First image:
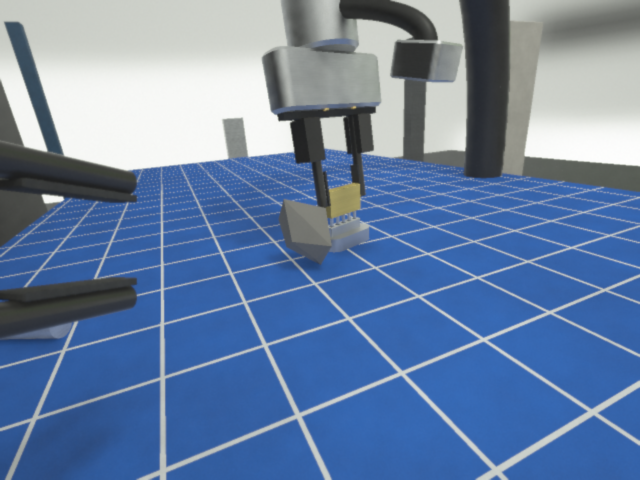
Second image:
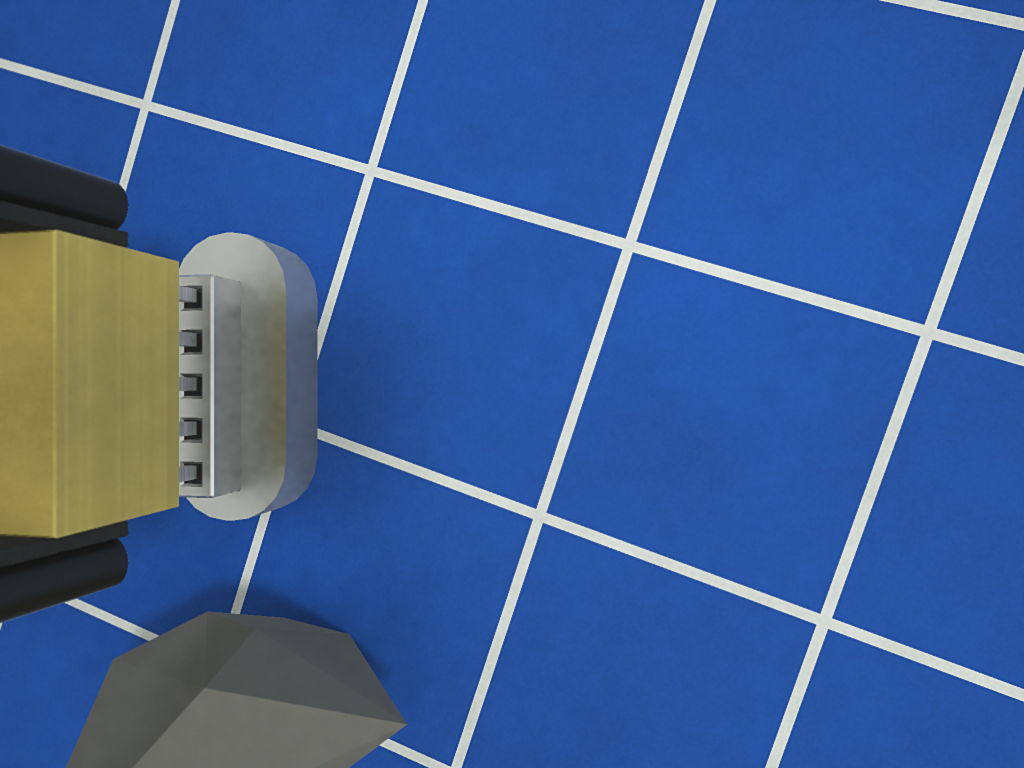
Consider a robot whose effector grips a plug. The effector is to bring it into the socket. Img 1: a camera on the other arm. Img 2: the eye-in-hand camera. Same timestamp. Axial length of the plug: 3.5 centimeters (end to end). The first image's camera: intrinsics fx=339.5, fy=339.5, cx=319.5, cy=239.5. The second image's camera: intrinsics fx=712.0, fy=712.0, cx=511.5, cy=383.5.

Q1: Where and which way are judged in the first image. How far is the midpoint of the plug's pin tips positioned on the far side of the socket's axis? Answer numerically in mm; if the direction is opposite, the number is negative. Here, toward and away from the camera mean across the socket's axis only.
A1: +0.3

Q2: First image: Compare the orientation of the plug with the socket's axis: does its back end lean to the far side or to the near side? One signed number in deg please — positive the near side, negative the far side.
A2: 0

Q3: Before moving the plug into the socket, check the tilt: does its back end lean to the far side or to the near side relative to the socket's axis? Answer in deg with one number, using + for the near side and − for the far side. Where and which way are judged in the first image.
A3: 0

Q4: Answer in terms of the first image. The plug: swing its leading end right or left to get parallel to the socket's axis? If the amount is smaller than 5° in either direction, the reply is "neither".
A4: neither
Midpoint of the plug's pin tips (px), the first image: (343, 221)
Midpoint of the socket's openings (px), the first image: (343, 222)
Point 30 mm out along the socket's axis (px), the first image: (342, 192)
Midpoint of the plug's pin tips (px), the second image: (190, 384)
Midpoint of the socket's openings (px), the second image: (191, 386)
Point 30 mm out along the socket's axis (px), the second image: (55, 386)
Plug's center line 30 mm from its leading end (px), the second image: (54, 383)
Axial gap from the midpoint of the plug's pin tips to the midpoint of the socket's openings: 0.2 mm
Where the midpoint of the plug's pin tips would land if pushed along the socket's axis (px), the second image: (191, 384)
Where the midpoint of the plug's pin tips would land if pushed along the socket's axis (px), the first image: (343, 222)
